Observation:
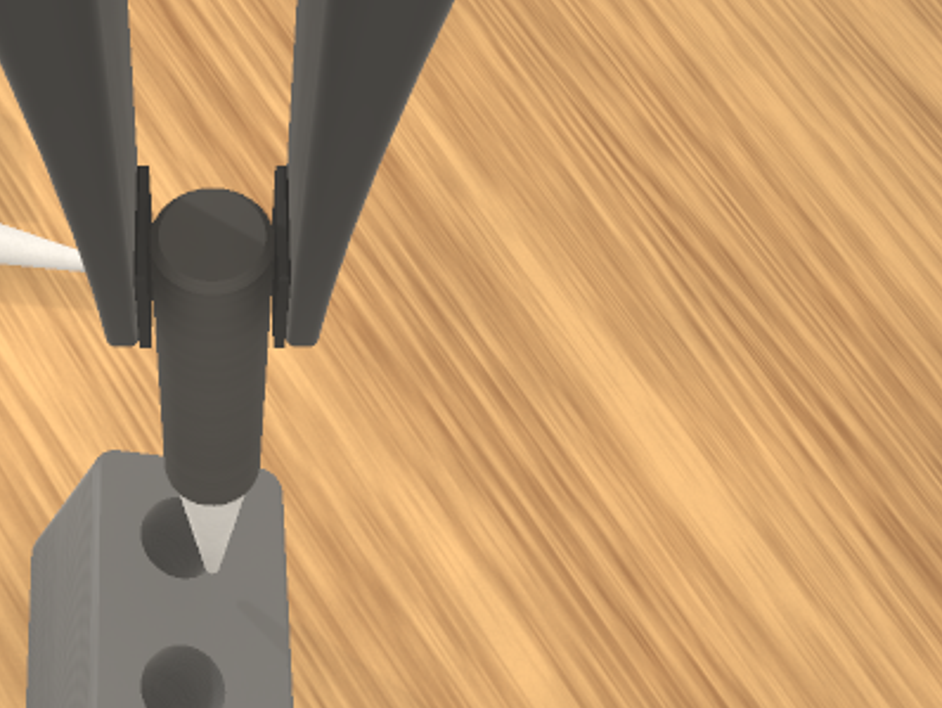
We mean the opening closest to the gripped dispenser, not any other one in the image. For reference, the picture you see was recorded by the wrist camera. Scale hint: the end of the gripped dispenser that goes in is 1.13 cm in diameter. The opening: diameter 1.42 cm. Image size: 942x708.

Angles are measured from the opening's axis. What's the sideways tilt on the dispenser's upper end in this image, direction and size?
Left, 20°
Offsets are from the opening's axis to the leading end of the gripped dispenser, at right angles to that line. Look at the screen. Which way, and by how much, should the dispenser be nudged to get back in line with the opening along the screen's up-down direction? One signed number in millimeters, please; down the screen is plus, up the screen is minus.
-6.3 mm
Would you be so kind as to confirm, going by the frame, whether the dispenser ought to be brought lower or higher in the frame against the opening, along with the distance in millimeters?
Higher, 6.3 mm
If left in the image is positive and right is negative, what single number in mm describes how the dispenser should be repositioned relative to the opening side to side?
+3.8 mm
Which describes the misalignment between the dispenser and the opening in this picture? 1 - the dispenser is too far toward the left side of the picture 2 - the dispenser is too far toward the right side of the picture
2
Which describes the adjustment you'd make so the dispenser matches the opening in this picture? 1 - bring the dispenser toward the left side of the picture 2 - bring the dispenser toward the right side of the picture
1
